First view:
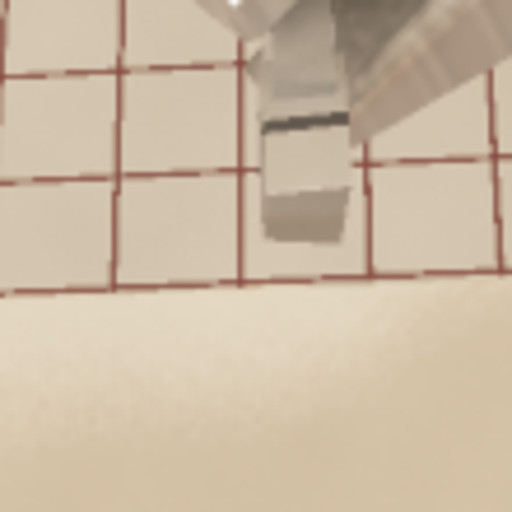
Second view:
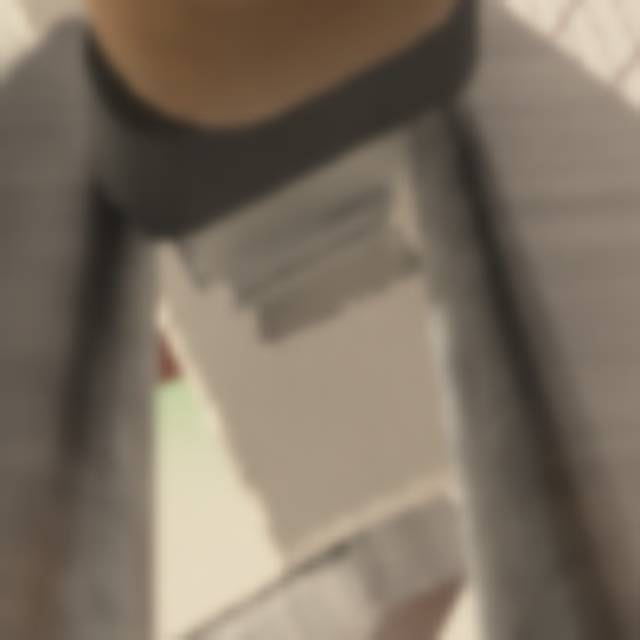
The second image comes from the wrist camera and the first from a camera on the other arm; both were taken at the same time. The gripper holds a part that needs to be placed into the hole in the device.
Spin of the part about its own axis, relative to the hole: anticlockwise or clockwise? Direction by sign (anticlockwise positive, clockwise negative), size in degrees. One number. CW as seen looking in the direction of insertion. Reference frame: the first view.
2

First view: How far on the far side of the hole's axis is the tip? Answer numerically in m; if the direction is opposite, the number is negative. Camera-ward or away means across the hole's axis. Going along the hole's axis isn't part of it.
-0.0018

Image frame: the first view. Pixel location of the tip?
(305, 217)

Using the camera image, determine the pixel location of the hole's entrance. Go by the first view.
(316, 341)

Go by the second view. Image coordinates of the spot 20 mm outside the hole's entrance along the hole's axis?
(324, 164)

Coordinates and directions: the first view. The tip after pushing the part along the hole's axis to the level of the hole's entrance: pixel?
(311, 330)

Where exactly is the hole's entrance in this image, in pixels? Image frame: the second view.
(320, 253)

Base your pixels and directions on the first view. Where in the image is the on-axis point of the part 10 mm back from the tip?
(298, 84)

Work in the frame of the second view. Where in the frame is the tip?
(286, 230)

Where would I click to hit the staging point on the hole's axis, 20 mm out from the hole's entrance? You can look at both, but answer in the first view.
(301, 73)

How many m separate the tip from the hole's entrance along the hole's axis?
0.0081 m

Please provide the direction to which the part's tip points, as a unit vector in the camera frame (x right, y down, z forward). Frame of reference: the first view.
[0.04, 0.95, -0.29]

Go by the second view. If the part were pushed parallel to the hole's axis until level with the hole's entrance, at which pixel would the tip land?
(287, 262)
